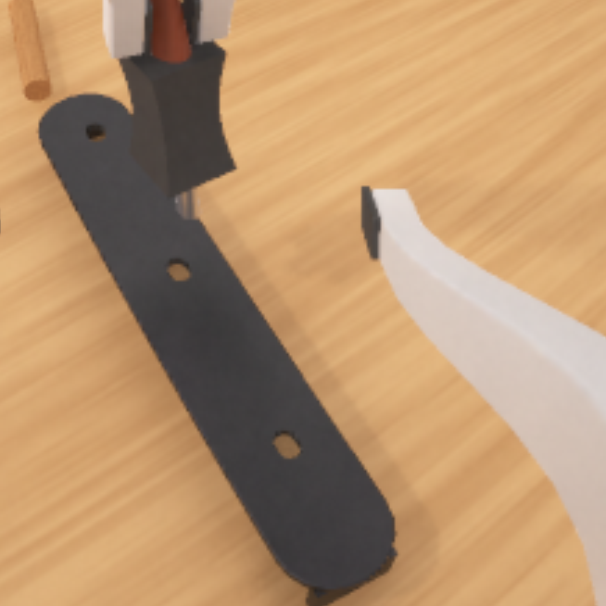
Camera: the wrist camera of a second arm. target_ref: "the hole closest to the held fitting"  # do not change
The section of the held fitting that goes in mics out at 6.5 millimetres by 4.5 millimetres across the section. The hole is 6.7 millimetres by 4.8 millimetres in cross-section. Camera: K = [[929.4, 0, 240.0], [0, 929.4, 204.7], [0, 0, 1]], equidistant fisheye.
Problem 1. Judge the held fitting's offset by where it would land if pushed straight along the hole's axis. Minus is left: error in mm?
3.0 mm
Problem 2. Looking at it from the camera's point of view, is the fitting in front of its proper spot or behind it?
behind
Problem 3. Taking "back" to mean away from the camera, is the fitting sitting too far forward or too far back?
too far back
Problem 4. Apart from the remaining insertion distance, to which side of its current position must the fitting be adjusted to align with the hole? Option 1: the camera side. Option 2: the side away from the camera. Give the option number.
1
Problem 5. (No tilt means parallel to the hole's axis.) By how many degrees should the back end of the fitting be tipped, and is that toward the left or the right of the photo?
4.3°, toward the right.
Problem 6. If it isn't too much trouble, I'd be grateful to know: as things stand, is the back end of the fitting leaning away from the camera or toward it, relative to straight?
Away
